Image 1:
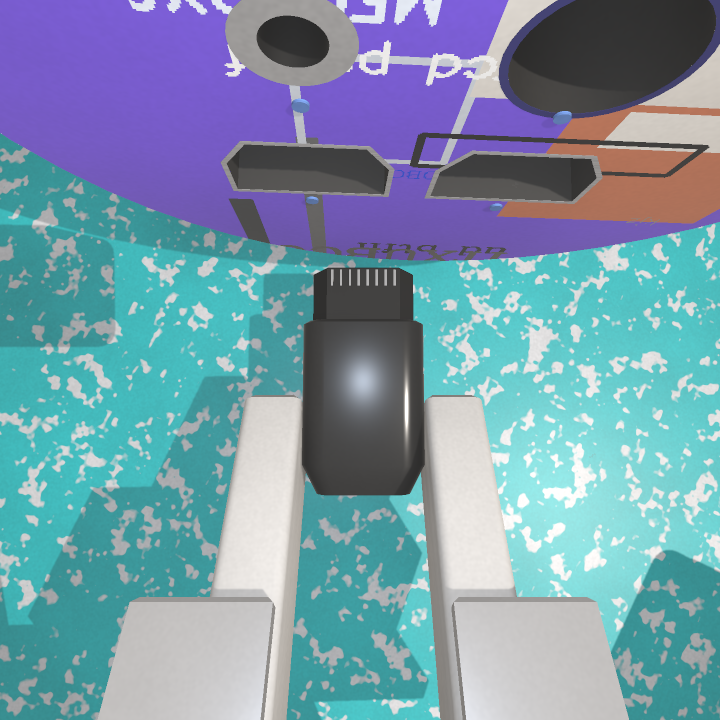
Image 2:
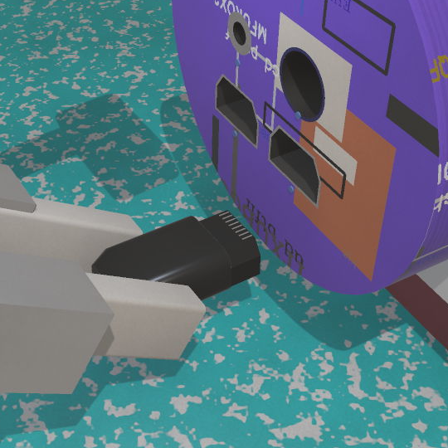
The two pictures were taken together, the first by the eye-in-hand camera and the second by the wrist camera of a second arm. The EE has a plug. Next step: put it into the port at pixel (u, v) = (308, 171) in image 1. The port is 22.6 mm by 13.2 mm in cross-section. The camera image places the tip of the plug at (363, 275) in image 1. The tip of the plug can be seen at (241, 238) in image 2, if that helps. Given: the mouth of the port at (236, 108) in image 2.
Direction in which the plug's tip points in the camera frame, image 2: [0.88, -0.32, 0.36]

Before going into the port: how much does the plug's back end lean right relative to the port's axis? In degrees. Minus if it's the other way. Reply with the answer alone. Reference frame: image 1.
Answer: 1
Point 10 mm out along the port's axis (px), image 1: (306, 239)

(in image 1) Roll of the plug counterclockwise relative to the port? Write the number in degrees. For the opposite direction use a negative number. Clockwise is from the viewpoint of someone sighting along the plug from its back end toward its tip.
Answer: 3

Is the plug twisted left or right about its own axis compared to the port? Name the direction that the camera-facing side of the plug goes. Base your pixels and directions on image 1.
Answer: Left
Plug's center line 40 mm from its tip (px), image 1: (363, 455)
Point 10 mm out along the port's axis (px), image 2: (207, 117)

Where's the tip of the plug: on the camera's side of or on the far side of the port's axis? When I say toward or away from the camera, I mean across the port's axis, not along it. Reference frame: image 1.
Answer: Far side

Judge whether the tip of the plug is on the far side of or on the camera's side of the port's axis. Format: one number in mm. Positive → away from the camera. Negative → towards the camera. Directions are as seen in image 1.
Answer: 43.3
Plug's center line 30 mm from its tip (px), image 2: (158, 272)
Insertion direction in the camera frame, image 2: [0.89, -0.31, 0.35]
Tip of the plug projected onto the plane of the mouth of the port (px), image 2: (248, 235)
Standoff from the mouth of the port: 2.6 mm

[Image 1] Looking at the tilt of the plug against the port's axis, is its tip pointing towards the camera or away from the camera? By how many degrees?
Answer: 0°
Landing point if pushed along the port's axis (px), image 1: (363, 264)
